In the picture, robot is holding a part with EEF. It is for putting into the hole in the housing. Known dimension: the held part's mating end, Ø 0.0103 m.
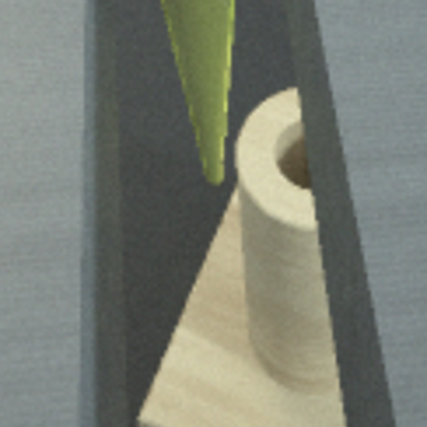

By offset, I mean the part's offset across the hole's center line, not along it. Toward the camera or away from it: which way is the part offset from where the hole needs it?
Toward
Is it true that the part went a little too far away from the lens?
No
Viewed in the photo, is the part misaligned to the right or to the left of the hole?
Left
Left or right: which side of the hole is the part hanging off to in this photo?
left
